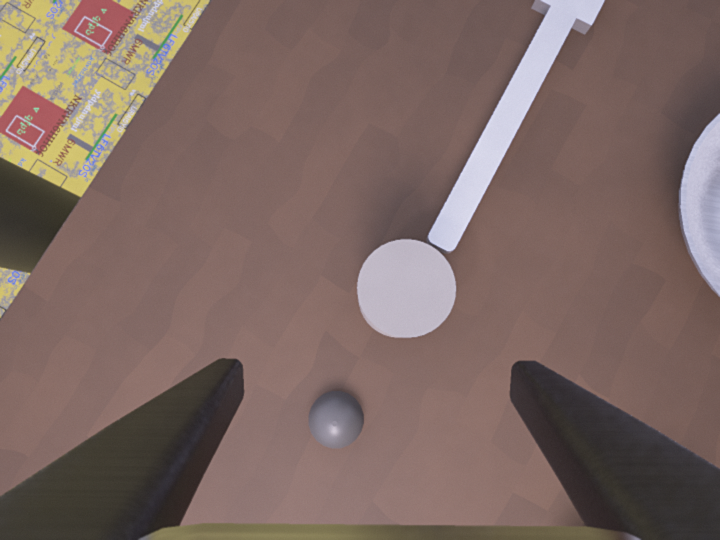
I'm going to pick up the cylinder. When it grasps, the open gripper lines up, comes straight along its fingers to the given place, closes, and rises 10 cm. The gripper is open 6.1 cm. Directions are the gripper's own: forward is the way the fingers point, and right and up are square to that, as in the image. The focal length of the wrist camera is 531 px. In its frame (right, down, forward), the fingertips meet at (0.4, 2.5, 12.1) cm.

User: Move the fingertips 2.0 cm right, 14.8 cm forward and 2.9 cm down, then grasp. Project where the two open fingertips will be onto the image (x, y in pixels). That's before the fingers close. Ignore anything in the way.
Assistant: (348, 311) and (467, 311)

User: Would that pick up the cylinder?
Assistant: Yes.

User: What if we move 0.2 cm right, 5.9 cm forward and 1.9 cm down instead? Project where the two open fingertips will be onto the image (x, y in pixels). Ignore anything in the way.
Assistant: (290, 358) and (467, 359)

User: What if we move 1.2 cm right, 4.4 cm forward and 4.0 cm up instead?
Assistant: (312, 190) and (521, 191)

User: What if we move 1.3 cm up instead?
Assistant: (241, 325) and (514, 327)

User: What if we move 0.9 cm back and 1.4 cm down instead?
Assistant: (237, 458) and (517, 461)

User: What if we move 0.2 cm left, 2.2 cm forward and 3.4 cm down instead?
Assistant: (257, 459) and (473, 460)

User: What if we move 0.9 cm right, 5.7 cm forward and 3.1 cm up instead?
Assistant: (307, 216) and (497, 217)
